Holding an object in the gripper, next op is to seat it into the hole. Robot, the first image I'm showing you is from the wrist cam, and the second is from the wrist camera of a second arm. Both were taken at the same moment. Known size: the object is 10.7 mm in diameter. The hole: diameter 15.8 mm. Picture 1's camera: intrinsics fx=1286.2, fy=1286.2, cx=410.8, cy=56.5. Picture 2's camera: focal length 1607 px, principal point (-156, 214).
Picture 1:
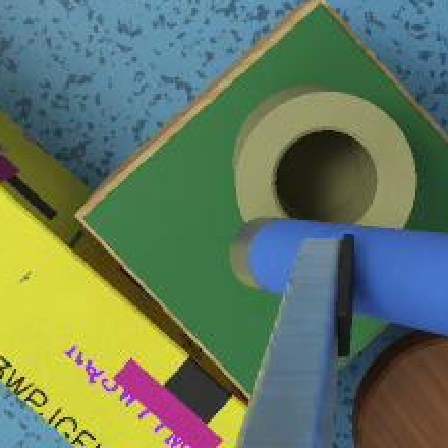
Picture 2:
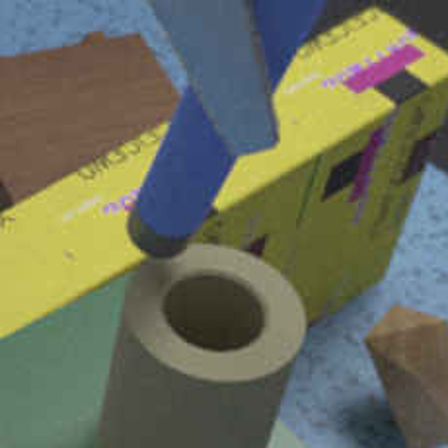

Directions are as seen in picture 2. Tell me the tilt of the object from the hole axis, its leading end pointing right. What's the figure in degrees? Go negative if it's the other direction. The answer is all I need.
-7
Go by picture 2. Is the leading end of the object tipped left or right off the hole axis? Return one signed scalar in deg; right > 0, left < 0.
-7
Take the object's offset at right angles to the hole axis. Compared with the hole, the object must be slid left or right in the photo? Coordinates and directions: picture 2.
Right
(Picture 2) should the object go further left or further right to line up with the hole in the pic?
further right
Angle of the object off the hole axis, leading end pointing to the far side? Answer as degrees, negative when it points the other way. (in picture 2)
17
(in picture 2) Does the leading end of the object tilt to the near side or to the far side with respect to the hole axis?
far side
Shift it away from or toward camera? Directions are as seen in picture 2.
Toward
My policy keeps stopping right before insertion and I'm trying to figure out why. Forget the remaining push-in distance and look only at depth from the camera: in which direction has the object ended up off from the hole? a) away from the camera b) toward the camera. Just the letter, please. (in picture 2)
a
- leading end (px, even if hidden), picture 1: (262, 252)
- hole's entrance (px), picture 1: (327, 181)
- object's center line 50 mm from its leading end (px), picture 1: (412, 278)
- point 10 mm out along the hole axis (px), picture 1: (332, 188)
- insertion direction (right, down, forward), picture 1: [-0.15, -0.01, 0.99]
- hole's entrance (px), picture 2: (214, 310)
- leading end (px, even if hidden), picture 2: (158, 230)
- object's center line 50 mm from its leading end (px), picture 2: (239, 70)
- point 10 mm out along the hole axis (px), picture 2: (225, 266)
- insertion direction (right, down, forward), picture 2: [-0.01, 0.69, 0.72]
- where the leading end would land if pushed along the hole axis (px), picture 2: (153, 253)
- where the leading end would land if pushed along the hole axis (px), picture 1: (260, 247)
